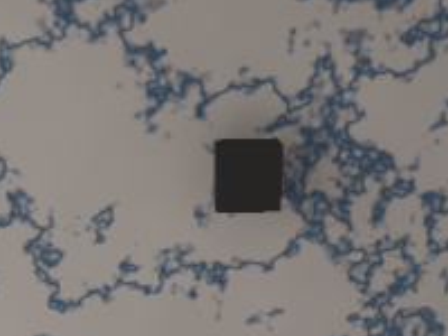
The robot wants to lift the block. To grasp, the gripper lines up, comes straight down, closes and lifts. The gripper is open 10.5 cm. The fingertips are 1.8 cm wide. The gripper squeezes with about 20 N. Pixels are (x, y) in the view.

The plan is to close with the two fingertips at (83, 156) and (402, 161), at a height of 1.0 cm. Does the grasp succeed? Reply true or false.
true
